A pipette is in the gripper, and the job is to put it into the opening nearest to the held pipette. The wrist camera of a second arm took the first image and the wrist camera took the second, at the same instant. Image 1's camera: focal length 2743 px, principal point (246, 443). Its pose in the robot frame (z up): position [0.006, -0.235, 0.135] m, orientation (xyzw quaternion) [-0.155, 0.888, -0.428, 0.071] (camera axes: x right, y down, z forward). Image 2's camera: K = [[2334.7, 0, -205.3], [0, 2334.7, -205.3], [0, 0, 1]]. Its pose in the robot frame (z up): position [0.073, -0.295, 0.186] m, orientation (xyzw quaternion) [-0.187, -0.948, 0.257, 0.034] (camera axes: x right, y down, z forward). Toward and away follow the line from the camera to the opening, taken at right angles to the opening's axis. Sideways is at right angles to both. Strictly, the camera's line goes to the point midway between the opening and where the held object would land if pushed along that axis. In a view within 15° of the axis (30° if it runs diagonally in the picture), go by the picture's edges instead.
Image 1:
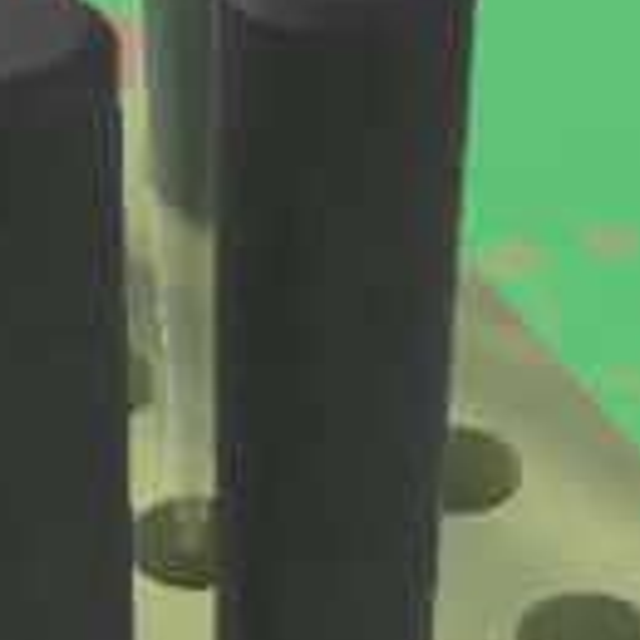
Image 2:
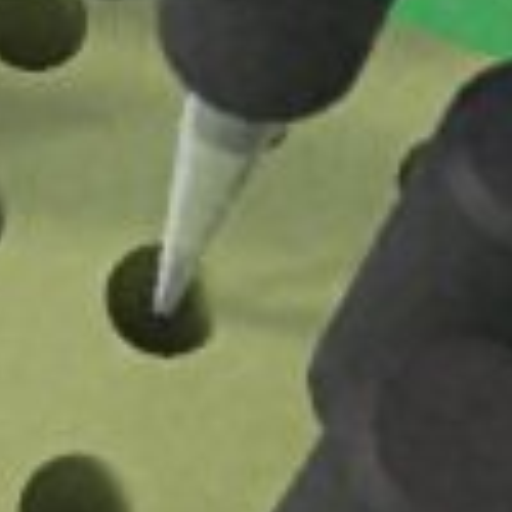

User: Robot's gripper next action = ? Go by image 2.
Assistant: It's lined up and straight, so guide it straight in.
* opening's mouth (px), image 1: (197, 541)
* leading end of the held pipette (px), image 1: (192, 543)
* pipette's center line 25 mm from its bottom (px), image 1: (189, 94)
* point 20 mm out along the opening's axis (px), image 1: (195, 191)
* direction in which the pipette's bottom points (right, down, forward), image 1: [-0.01, 0.78, 0.63]
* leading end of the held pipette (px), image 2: (164, 305)
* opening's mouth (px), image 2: (163, 299)
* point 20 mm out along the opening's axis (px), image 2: (203, 179)
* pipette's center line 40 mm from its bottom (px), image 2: (261, 28)
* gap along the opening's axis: 0 mm
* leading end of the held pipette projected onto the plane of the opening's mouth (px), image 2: (164, 306)
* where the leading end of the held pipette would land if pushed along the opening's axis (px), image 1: (192, 545)

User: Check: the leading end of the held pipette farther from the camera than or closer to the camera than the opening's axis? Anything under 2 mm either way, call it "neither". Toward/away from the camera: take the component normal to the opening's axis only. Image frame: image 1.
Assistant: neither

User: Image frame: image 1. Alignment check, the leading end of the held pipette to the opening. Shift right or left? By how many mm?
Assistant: 0 mm
